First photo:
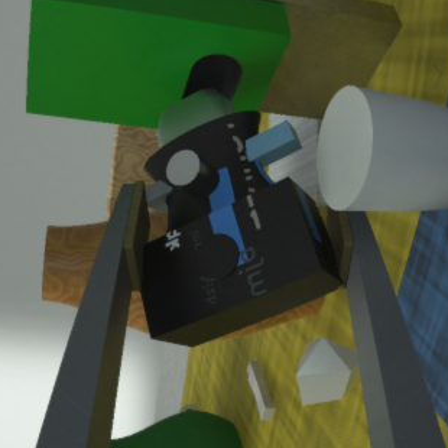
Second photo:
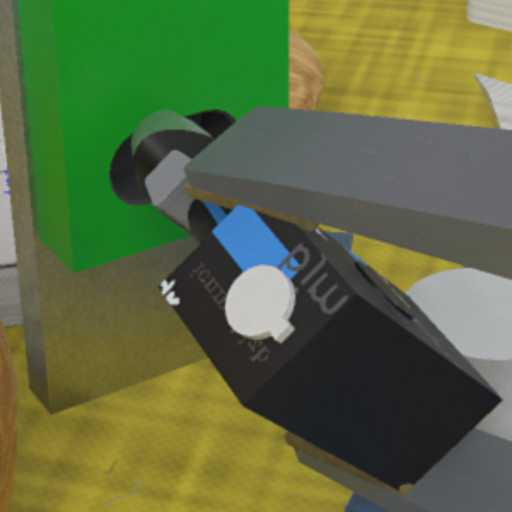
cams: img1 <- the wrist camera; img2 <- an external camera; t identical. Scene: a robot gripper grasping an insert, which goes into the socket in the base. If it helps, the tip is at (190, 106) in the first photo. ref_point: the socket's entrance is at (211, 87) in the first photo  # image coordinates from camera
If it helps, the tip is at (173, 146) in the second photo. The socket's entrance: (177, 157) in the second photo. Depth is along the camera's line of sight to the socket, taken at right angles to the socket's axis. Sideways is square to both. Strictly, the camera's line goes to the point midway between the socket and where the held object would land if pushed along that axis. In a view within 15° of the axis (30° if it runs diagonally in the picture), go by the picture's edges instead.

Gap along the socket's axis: 6 mm
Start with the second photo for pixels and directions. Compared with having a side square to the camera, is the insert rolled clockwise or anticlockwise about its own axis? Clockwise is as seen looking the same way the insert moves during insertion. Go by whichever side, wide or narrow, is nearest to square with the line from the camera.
Anticlockwise
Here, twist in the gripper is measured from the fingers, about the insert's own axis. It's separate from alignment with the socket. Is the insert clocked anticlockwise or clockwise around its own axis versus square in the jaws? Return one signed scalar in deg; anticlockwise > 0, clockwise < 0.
+26
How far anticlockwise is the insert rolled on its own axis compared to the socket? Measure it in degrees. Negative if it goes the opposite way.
-46
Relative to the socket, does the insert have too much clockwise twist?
Yes.
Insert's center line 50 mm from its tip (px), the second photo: (319, 325)
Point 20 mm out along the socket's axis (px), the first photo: (215, 136)
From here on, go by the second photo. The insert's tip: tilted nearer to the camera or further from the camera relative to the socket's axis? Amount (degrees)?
Nearer, 6°
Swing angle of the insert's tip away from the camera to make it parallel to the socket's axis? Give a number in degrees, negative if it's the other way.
+6
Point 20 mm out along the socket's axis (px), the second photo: (233, 200)
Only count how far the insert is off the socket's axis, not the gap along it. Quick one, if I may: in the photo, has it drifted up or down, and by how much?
Up, 1 mm
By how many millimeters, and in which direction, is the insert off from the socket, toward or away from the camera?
7 mm toward the camera
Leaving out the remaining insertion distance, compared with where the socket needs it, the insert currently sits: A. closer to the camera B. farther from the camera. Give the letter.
A
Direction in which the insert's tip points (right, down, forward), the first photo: [-0.26, -0.79, 0.56]
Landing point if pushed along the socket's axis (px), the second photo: (157, 134)
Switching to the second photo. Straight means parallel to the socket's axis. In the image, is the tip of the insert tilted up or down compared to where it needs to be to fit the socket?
up
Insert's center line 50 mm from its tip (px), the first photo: (232, 253)
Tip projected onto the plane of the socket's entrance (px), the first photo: (190, 93)
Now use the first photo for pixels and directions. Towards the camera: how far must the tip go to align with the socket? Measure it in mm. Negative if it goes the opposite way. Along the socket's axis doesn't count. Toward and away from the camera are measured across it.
+2
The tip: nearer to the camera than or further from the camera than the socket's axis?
Further
